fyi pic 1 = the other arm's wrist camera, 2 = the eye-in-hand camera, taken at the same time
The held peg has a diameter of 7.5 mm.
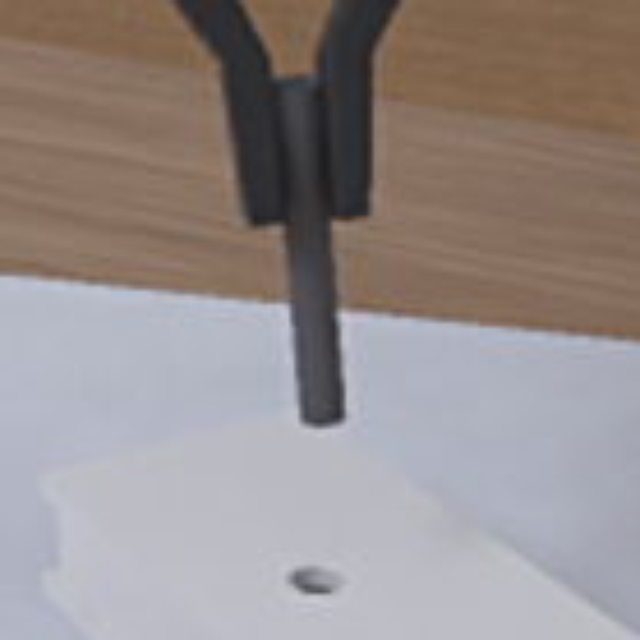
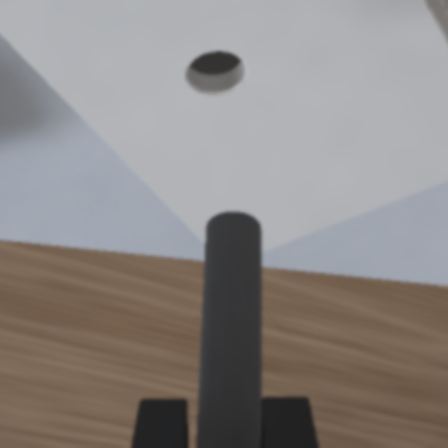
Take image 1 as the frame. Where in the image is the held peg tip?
(323, 417)
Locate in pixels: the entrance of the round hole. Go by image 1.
(316, 579)
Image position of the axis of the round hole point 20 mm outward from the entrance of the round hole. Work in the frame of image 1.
(321, 469)
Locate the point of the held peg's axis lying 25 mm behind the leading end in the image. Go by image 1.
(311, 270)
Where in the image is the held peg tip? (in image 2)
(233, 228)
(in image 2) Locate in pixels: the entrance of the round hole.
(216, 73)
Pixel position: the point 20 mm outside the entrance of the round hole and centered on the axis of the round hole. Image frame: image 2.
(227, 175)
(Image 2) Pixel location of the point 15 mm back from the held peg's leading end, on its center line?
(231, 329)
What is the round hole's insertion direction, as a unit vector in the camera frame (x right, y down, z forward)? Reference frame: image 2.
[-0.09, -0.65, 0.75]
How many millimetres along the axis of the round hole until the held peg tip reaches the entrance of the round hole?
29.0 mm
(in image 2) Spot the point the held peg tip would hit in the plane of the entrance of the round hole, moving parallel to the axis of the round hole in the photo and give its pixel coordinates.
(216, 72)
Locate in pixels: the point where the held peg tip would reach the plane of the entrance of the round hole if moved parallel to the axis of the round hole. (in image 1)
(316, 578)
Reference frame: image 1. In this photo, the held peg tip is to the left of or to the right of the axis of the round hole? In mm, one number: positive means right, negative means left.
0.0
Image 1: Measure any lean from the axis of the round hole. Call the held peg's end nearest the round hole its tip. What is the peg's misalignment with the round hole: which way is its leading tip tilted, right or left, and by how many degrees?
Right, 6 degrees
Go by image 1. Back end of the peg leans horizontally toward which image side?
Left
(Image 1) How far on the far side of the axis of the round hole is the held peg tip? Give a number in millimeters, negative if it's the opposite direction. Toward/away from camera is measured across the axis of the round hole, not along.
+0.2
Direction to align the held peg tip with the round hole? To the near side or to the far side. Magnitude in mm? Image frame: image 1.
0.2 mm to the near side
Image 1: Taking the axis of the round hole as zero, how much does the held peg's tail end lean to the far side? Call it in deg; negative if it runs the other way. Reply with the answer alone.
-1
